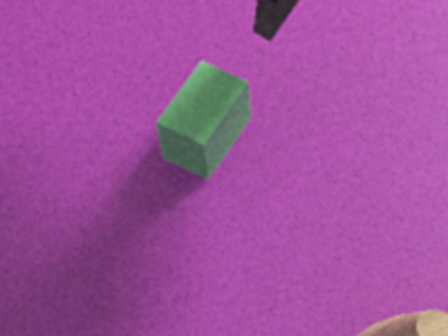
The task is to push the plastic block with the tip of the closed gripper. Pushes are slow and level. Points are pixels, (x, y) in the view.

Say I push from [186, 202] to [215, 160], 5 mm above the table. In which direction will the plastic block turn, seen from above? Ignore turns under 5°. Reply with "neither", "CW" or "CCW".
CCW
